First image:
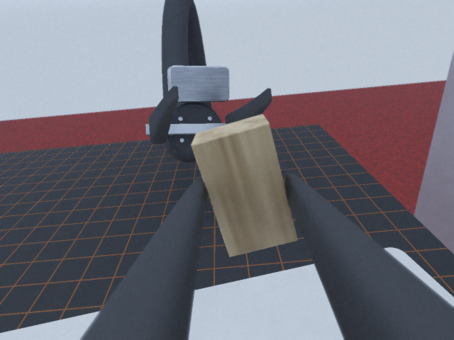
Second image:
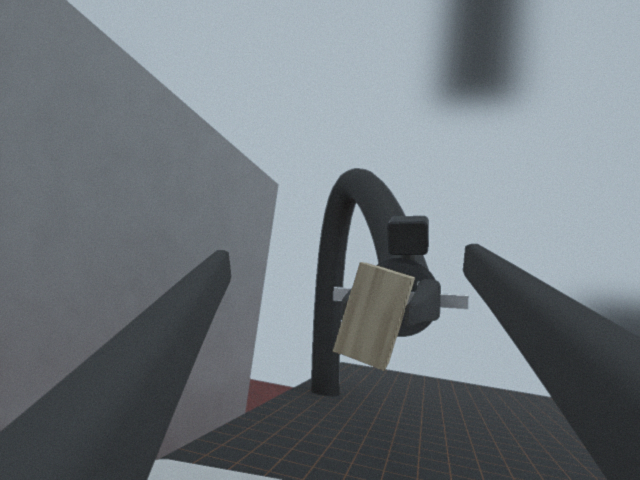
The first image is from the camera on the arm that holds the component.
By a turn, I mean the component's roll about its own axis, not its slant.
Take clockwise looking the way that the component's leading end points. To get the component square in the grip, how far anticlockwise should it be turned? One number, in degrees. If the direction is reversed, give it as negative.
-14.8

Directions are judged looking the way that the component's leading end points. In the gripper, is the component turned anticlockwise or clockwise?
Anticlockwise

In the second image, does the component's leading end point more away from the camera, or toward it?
Toward

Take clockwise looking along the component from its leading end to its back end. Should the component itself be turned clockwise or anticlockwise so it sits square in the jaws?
Anticlockwise
